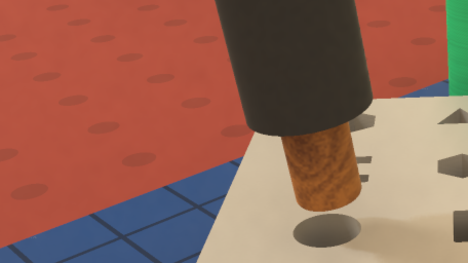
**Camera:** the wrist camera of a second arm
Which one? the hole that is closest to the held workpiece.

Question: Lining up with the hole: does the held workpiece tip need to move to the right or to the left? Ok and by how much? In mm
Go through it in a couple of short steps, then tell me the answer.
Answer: Tip at (329, 195), hole at (327, 230)
Gap along the axis ≈ 8.8 mm
Pushed straight in, it lands at (332, 228)
Its miss has a component of 5.7 px to the right
Scale that way ≈ 4.32 px/mm
Offset = 5.7 / 4.32 = 1.3 mm
=> left, 1.3 mm
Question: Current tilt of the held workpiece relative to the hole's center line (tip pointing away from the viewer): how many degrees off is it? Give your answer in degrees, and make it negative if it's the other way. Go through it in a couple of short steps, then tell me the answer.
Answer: If it were straight, the held workpiece would be seen about 63° from end-on
It's seen about 62° from end-on
Its top leans 63 - 62 = 1° toward the viewer, so its tip points away from the viewer
=> 1
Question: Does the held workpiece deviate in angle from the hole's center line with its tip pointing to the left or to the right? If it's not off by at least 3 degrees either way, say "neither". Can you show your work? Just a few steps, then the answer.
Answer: Tip at (329, 195)
30 mm back along its center line: (302, 74)
If it were straight, that would be at (317, 71)
The difference has a component of 15.2 px to the left
At about 4.67 px/mm, that's 15.2 / 4.67 = 3.3 mm
Its top leans asin(3.3 / 30) = 6° that way, so its tip points to the right
=> right
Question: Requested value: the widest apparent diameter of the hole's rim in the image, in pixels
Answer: 69 px
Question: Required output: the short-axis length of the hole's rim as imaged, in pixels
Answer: 33 px
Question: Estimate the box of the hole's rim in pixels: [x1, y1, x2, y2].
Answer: [292, 213, 361, 247]
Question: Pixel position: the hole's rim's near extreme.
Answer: (328, 247)
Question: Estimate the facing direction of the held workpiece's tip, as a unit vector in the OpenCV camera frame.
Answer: [0.15, 0.89, 0.44]
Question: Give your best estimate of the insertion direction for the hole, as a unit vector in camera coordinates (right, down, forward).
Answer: [0.04, 0.91, 0.42]
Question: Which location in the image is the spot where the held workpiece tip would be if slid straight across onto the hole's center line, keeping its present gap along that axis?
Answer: (323, 196)
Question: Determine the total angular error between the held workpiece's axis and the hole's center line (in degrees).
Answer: 6 degrees
